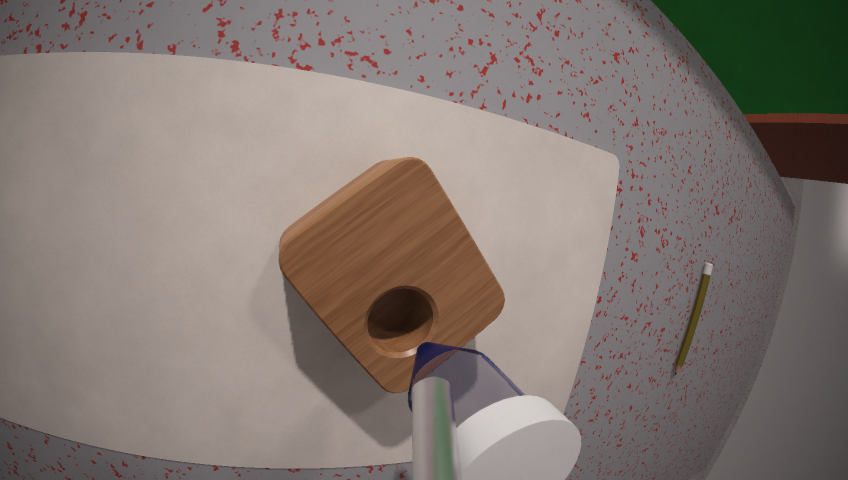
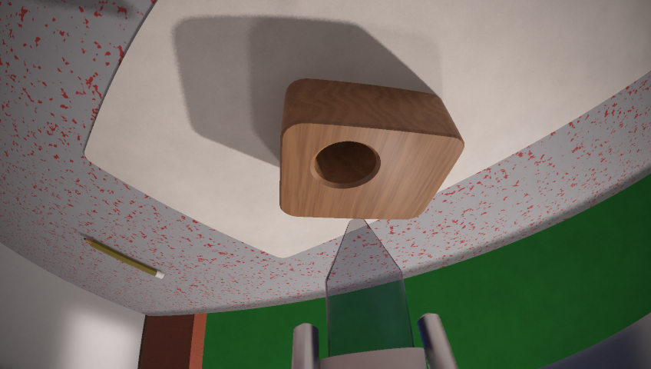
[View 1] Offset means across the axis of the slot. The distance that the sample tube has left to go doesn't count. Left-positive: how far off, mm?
1.4 mm
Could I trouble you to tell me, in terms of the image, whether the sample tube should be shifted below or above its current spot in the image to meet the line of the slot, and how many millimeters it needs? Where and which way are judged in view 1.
Below, 1.8 mm
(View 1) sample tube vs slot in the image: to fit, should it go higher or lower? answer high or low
low
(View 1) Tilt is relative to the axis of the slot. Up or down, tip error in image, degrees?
Up 2°
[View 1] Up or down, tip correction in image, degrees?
Down 2°
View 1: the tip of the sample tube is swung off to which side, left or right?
right
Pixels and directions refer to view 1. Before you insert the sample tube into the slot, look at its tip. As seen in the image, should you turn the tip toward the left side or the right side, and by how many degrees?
The left side, 3 degrees
